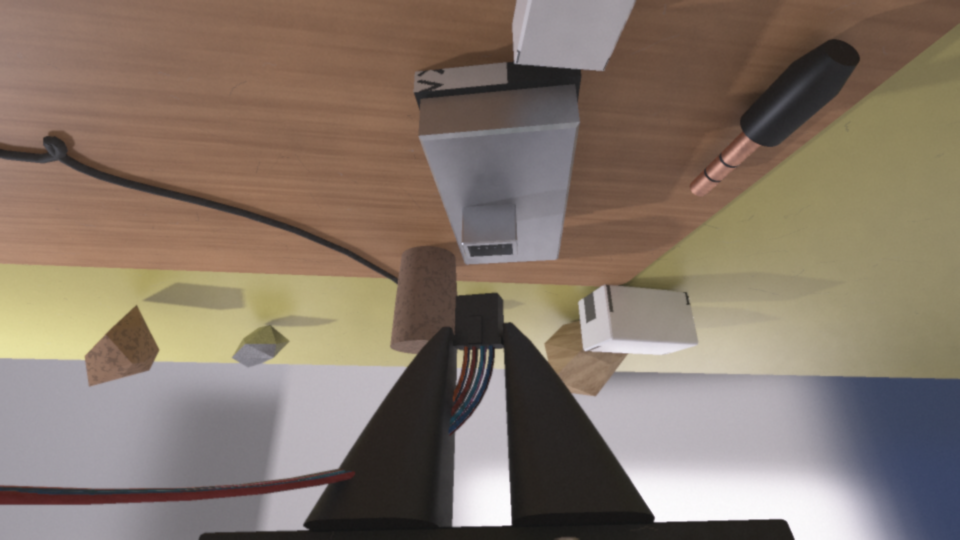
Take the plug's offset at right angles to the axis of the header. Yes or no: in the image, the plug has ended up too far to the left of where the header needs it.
Yes
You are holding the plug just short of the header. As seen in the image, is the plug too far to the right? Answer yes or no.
No
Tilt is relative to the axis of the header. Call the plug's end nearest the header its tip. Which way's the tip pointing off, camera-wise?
Toward the camera.
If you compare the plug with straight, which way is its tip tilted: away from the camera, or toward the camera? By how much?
Toward the camera, 2 degrees
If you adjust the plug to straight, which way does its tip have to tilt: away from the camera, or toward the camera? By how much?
Away from the camera, 2 degrees
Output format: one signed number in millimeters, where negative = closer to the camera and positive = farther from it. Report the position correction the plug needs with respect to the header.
-5.8
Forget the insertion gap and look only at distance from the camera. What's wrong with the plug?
Too far from the camera.
